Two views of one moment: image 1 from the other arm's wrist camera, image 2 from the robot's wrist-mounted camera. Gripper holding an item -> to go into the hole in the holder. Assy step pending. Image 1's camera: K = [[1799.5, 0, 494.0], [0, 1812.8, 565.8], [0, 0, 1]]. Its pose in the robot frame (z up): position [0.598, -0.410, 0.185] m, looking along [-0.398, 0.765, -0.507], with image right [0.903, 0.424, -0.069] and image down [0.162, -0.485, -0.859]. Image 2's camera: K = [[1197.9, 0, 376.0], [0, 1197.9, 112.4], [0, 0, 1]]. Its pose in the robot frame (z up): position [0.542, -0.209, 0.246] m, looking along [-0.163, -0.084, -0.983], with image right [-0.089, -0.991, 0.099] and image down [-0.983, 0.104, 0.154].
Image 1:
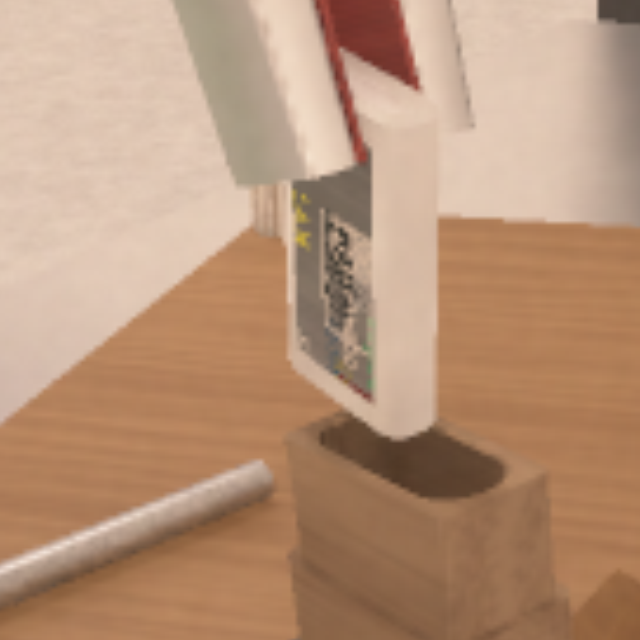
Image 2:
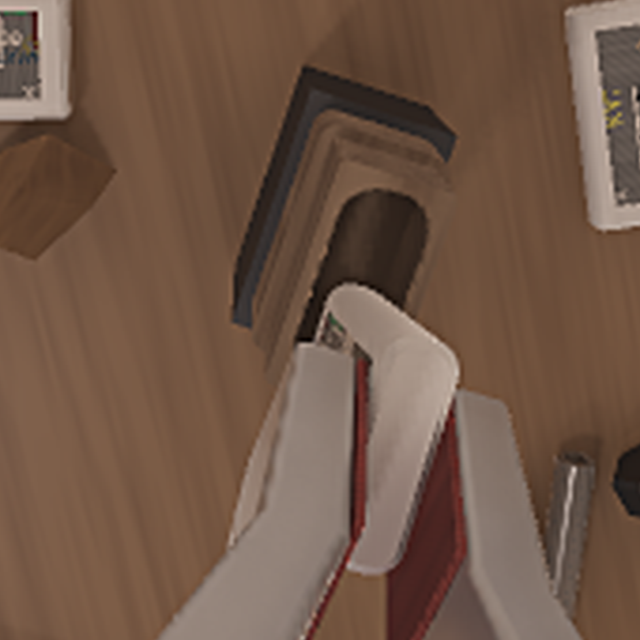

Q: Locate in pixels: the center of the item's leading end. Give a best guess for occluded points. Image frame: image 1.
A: (361, 396)

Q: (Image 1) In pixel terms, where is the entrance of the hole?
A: (412, 452)

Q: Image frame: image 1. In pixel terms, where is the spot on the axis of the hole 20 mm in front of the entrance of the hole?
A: (398, 315)

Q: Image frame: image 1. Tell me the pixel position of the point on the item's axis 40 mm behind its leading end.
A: (358, 130)

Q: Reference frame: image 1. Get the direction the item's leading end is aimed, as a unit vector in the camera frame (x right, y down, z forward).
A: [-0.04, 0.77, 0.63]

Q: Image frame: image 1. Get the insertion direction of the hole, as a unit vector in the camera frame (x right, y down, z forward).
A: [0.07, 0.86, 0.51]

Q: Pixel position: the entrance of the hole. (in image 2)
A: (361, 290)

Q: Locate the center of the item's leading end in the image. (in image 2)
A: (334, 371)

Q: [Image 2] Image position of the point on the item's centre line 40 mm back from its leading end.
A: (383, 440)

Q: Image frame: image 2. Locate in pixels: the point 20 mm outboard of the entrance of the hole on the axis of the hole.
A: (374, 335)

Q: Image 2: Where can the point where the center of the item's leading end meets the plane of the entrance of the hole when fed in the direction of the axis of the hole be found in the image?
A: (332, 360)

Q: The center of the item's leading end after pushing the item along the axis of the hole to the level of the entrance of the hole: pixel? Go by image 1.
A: (364, 425)

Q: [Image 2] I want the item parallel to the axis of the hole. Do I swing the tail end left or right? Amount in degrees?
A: left, 6°

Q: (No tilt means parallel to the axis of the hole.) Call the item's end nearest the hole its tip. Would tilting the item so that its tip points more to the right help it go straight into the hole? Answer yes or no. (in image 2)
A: yes

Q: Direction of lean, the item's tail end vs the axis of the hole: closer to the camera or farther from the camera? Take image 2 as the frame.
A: closer

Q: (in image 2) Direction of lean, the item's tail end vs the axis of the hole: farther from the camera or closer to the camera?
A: closer

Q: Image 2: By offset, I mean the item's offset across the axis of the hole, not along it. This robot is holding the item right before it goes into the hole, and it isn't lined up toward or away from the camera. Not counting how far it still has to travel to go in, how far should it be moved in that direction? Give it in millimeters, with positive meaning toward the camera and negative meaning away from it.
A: +9.7 mm

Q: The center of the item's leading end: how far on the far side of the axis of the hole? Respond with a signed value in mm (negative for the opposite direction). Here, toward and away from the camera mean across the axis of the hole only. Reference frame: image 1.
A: 10.0

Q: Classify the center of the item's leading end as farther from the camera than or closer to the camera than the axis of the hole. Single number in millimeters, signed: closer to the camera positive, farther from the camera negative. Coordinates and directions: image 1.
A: -10.0

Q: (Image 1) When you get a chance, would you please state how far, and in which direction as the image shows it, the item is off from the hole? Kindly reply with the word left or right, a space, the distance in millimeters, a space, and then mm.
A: left 6.2 mm
